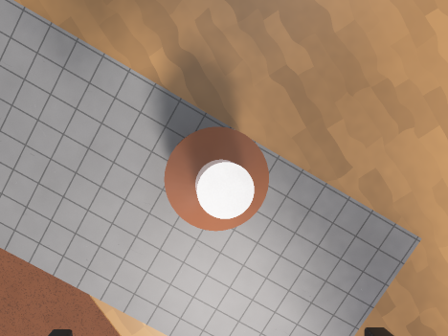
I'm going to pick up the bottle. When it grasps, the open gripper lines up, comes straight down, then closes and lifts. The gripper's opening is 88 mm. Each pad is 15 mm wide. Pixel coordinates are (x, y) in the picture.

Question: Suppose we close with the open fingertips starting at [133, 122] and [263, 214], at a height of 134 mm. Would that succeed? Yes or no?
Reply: Yes
